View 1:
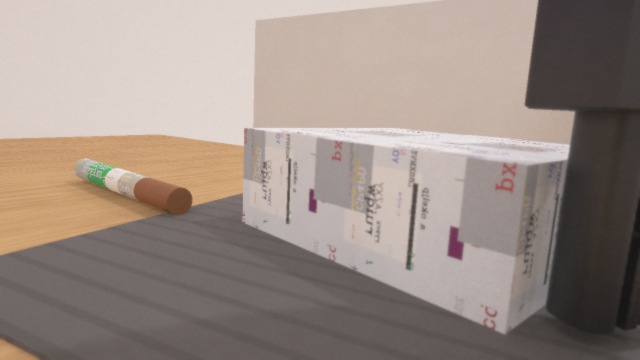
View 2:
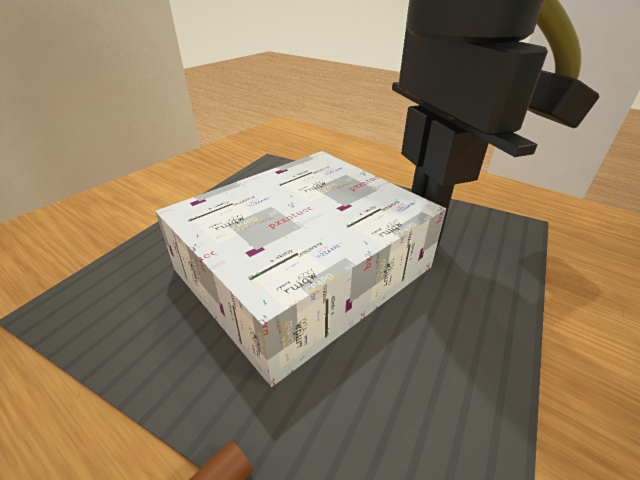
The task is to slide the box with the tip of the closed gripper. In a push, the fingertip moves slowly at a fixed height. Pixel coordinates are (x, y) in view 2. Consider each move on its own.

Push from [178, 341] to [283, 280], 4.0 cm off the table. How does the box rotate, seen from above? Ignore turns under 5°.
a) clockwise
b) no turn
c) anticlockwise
c

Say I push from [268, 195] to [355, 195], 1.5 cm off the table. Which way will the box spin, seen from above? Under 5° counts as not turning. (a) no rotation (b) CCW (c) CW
c

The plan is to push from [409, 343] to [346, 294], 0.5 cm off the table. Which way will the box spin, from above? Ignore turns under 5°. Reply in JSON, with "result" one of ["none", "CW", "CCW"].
{"result": "none"}

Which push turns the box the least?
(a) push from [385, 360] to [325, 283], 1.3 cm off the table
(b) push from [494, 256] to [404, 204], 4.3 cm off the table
(a)

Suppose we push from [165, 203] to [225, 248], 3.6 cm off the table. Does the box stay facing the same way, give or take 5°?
No

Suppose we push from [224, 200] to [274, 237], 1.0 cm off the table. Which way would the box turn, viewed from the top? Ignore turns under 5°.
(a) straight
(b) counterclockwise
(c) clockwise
a

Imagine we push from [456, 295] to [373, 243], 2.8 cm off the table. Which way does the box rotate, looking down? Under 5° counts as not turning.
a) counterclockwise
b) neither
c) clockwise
a

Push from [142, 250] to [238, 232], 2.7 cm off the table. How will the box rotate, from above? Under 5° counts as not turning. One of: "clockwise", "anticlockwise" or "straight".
clockwise

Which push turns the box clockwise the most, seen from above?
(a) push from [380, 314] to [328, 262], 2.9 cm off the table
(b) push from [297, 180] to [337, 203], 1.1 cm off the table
(b)

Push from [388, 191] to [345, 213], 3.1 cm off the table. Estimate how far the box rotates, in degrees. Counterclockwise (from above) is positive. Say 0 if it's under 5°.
0
